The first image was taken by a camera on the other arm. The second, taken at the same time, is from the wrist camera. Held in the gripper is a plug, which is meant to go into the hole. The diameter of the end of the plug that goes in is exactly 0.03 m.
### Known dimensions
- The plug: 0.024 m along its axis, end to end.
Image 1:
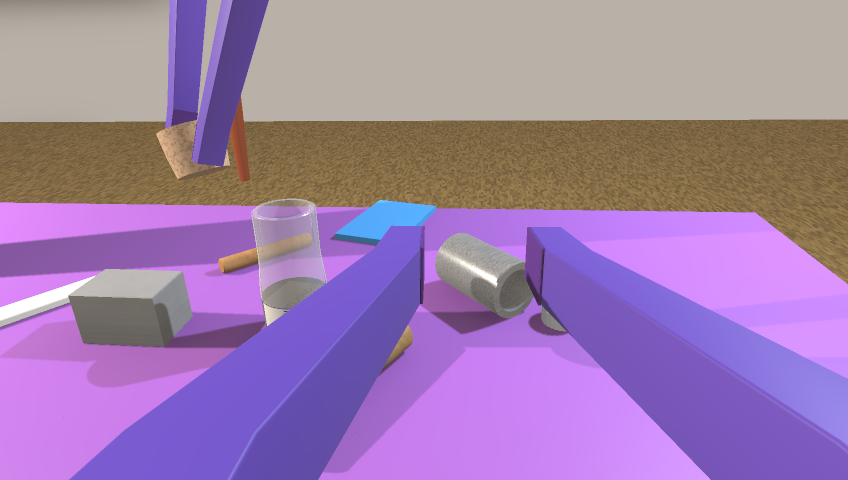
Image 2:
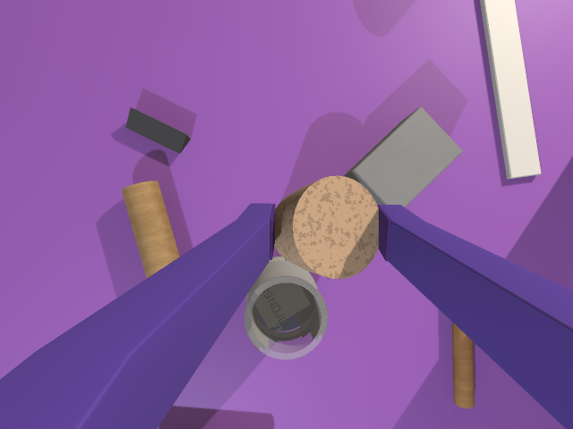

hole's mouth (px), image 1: x=283, y=208
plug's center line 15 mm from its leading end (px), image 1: x=194, y=144
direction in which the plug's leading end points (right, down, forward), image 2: [-0.41, 0.05, 0.91]
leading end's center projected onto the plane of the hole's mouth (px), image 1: x=213, y=223
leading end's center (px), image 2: x=304, y=228
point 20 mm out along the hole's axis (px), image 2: x=288, y=330
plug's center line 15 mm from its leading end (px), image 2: x=325, y=227
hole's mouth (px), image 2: x=286, y=317
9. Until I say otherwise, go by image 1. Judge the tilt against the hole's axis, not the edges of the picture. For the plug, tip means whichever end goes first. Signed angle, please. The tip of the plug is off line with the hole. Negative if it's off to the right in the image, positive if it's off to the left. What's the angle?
-9°
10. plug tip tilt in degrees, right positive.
9
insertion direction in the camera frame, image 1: [0.02, 0.92, 0.40]
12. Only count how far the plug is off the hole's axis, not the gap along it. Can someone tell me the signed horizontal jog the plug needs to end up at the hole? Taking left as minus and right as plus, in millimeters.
+38.0 mm
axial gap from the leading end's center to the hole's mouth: 28.3 mm
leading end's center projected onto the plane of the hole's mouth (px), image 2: x=298, y=227
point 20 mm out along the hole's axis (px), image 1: x=279, y=175
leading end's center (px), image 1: x=204, y=172
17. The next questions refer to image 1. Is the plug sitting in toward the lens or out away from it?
in
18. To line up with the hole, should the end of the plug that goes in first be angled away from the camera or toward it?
away
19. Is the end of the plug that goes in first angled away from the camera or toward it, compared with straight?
toward
